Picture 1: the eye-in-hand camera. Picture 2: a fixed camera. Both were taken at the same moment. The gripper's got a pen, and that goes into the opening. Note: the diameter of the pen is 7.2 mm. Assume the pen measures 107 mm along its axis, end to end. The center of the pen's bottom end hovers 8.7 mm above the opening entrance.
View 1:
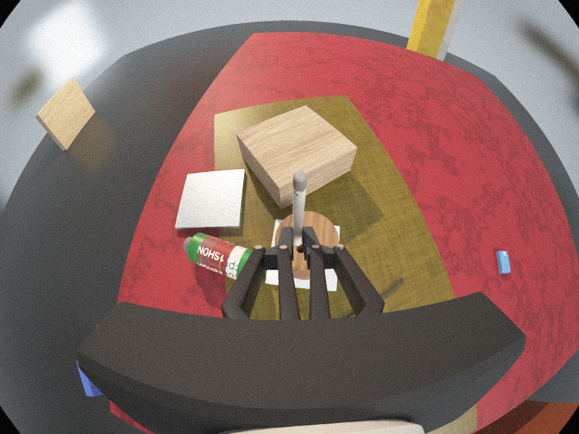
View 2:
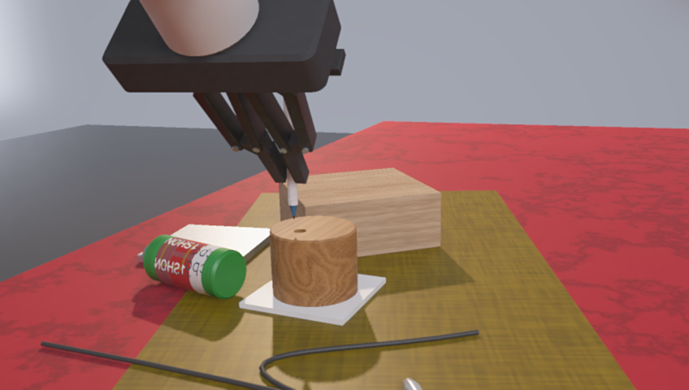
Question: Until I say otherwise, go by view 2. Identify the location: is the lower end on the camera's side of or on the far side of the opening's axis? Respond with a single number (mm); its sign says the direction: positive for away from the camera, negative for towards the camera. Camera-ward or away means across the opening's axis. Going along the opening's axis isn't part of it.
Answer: +1.1
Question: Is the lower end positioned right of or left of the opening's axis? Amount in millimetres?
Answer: left, 4.0 mm
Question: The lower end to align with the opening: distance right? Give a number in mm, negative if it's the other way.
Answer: +4.0
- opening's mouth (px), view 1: (300, 248)
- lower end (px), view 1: (296, 246)
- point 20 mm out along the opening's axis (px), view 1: (301, 241)
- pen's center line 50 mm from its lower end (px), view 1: (297, 223)
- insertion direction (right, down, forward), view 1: [0.02, 0.45, 0.89]
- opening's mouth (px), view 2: (300, 230)
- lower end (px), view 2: (294, 219)
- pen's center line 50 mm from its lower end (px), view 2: (290, 151)
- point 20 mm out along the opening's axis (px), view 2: (298, 204)
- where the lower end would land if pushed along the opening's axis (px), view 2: (294, 230)
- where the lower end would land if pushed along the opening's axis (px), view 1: (296, 249)
